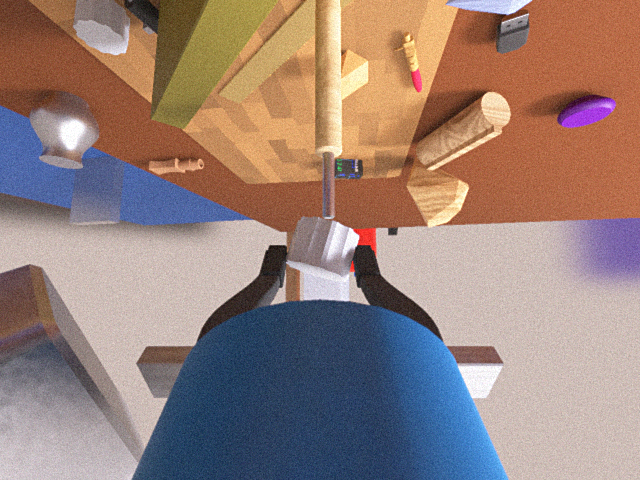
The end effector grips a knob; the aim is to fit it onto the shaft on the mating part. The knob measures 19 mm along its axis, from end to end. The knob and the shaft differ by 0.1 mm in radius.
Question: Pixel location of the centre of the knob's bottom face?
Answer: (328, 229)
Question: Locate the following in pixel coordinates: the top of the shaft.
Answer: (328, 217)
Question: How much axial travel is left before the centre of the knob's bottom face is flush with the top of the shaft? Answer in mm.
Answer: 6.2 mm
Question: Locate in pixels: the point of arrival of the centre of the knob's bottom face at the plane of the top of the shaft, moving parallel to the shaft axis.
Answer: (328, 215)
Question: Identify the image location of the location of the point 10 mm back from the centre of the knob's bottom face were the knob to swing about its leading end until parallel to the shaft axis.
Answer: (328, 253)
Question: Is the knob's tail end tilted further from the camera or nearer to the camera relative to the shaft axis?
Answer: nearer
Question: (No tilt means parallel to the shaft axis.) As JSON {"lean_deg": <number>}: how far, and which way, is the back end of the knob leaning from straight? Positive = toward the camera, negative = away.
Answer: {"lean_deg": 8}
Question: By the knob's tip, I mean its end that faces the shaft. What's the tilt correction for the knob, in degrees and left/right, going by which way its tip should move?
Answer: 16° left
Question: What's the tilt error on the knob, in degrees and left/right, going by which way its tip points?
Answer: 16° right
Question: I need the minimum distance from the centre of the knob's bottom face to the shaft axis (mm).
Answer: 4.8
